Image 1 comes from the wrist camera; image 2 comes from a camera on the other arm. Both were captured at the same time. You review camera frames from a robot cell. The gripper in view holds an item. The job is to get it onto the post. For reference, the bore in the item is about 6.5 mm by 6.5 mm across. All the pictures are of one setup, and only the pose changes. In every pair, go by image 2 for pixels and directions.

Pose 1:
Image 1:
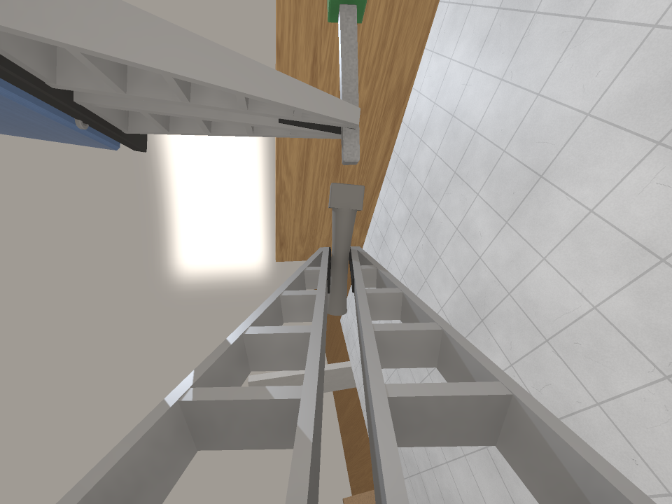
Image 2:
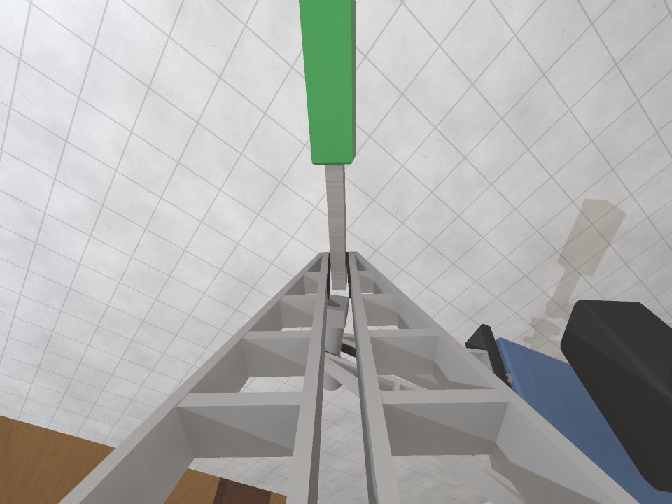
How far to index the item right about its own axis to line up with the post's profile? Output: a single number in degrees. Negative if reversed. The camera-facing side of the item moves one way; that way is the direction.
1

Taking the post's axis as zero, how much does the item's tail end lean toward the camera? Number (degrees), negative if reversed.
6

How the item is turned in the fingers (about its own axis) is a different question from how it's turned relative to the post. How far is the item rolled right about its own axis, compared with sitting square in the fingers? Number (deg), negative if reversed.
4
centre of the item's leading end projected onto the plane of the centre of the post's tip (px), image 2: (333, 288)

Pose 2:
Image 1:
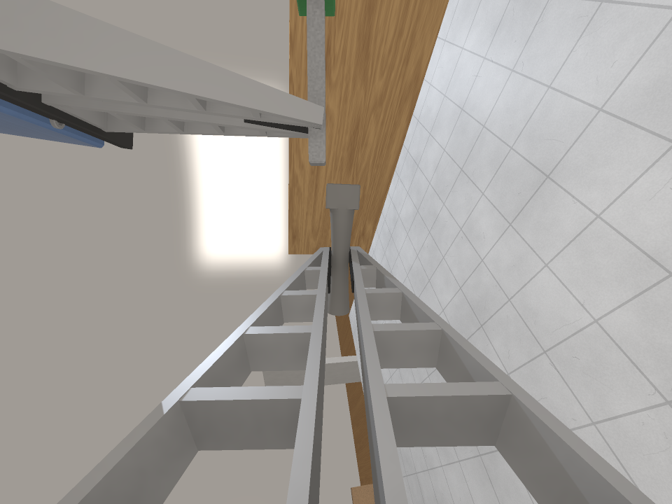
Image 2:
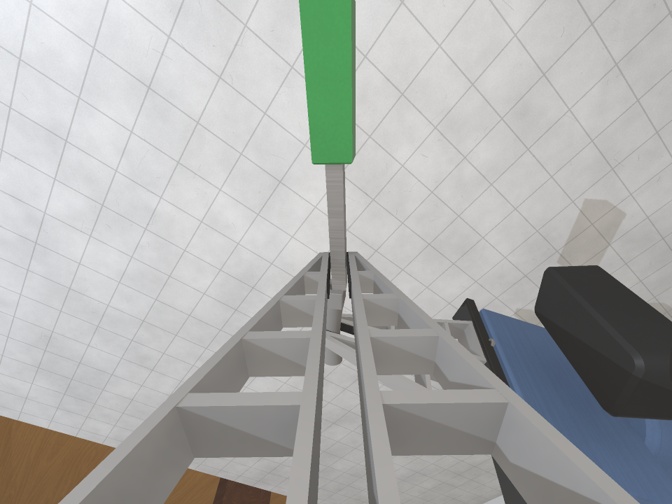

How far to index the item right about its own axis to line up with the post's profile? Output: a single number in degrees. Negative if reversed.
1

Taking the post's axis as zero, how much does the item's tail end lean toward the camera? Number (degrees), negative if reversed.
2

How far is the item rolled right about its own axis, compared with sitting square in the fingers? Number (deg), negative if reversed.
0
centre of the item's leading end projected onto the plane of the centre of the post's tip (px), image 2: (331, 274)
